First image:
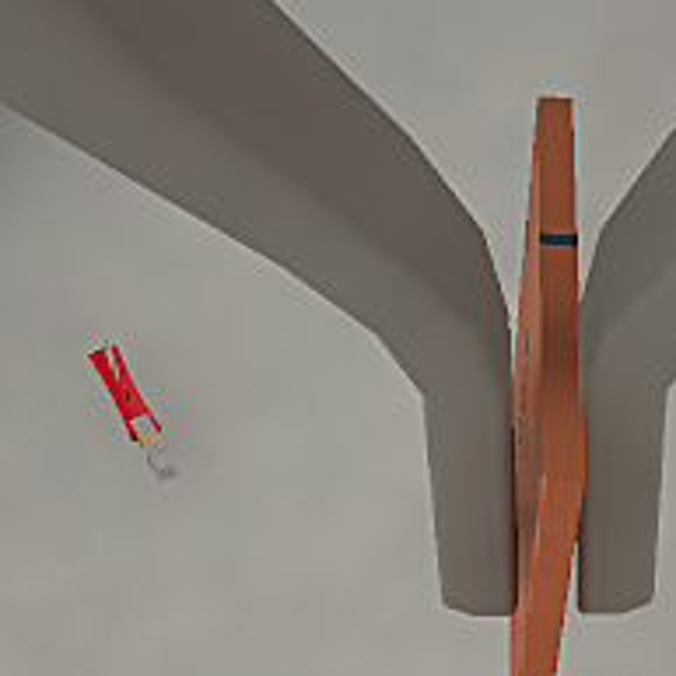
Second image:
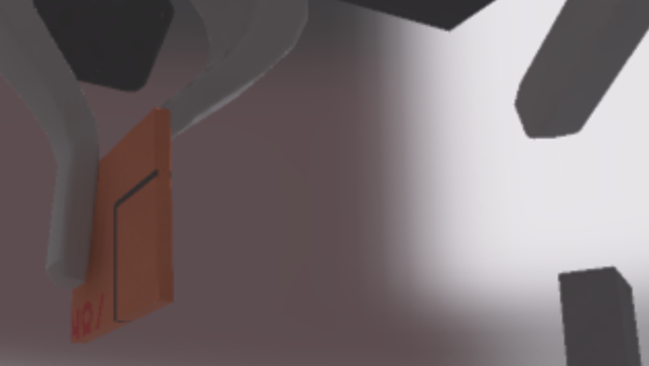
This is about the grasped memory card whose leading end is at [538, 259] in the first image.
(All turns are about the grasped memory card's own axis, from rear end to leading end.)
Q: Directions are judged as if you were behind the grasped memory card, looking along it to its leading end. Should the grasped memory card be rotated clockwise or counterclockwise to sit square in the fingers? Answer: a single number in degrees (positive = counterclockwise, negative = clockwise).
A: 6
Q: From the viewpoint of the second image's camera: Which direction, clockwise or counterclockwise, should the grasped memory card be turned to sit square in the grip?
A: Clockwise
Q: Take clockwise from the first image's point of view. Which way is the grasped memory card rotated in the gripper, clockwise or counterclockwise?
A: Clockwise
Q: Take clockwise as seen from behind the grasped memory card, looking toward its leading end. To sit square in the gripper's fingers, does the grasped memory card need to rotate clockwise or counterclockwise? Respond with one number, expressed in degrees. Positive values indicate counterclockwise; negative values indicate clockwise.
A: 6
